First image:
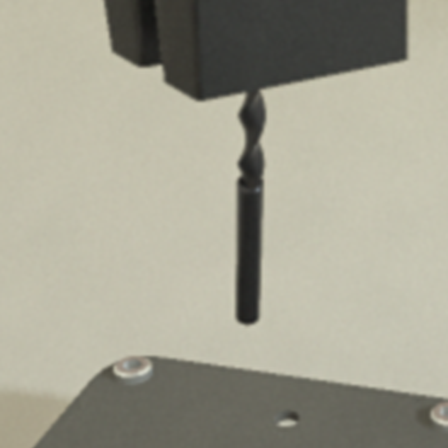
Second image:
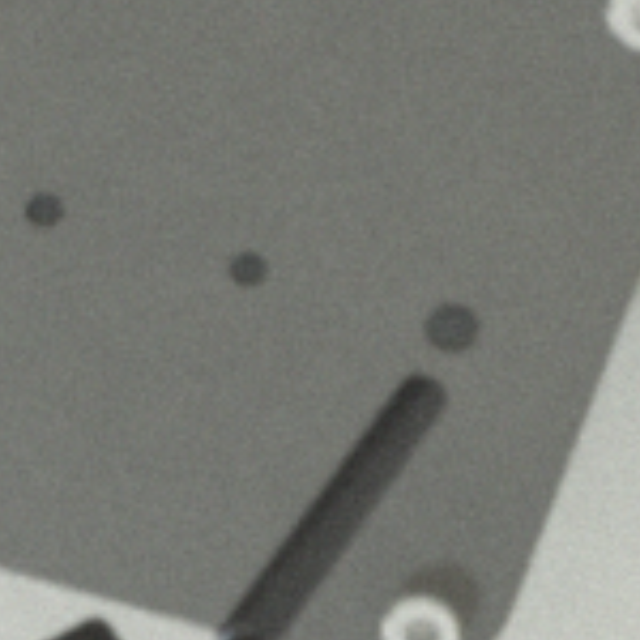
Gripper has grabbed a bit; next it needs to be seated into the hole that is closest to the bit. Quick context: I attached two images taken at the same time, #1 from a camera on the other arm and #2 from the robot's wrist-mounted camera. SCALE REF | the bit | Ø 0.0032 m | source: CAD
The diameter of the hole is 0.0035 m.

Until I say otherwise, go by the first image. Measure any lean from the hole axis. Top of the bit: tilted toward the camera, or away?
Toward
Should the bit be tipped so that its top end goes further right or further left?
left
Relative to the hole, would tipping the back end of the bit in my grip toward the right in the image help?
No
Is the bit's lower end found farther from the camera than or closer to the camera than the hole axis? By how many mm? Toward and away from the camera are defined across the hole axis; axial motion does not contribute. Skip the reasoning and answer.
1.6 mm closer
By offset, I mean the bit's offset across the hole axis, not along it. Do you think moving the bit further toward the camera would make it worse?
Yes
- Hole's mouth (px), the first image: (286, 418)
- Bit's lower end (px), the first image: (247, 316)
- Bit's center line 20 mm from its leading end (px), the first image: (249, 215)
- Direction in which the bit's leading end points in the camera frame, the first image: [-0.11, 0.67, 0.74]
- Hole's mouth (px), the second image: (452, 328)
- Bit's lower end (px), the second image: (425, 394)
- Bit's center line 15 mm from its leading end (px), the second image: (324, 534)
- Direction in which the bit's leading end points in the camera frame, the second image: [0.48, -0.42, 0.77]
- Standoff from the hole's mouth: 17.1 mm
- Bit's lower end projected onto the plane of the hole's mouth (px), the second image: (420, 273)
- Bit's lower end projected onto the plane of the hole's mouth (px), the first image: (256, 428)
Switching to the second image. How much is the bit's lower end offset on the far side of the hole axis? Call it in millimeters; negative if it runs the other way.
-3.9
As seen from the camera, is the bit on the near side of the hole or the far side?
near
